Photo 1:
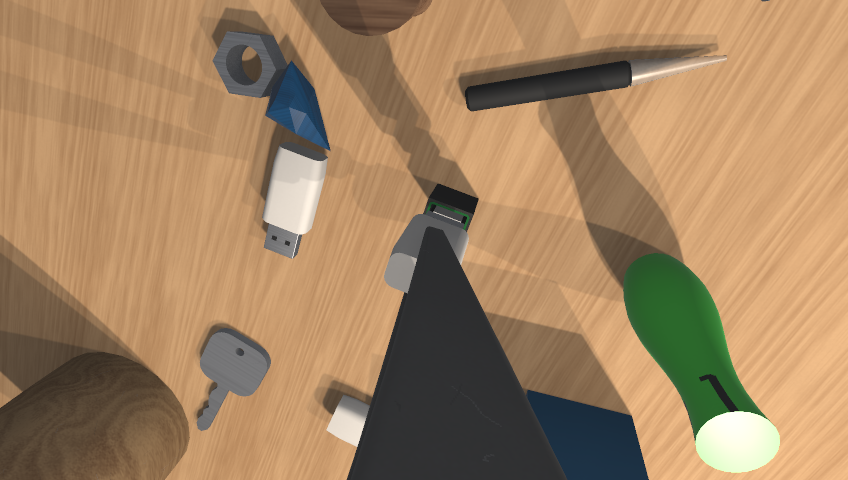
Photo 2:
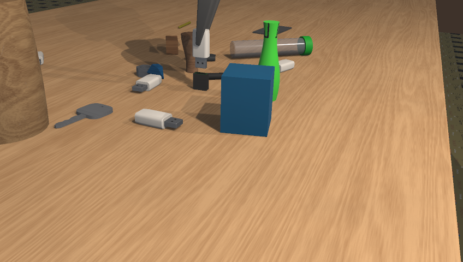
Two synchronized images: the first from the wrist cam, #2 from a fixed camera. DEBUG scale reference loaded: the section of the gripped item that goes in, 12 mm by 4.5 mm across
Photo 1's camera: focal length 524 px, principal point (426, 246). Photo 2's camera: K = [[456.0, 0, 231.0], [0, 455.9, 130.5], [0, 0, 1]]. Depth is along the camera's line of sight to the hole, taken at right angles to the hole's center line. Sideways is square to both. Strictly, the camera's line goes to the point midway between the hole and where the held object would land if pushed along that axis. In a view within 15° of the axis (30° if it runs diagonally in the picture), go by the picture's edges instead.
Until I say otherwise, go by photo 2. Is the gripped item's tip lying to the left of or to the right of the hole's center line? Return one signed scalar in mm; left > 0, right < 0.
0.0

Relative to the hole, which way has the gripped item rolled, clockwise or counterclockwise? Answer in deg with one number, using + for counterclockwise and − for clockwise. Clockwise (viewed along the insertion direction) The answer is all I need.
0

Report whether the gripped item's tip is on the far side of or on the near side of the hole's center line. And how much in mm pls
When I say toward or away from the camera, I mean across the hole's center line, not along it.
0.0 mm

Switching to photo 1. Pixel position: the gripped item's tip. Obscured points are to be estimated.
(444, 223)

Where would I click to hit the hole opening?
(447, 216)

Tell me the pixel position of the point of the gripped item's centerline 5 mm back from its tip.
(441, 228)

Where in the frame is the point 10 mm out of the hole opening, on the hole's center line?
(442, 227)

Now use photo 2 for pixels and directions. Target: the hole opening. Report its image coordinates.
(200, 73)

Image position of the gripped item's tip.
(200, 67)

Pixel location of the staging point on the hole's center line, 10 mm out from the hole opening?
(201, 64)

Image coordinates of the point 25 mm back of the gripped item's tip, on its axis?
(201, 44)

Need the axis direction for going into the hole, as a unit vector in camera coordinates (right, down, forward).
[-0.03, 0.91, 0.40]

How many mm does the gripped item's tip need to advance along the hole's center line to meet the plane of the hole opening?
6.4 mm

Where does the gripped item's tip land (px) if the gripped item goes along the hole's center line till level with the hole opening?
(200, 73)

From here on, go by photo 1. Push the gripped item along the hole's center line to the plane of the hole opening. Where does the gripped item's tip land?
(447, 216)

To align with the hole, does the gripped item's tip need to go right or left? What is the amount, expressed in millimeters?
0.0 mm
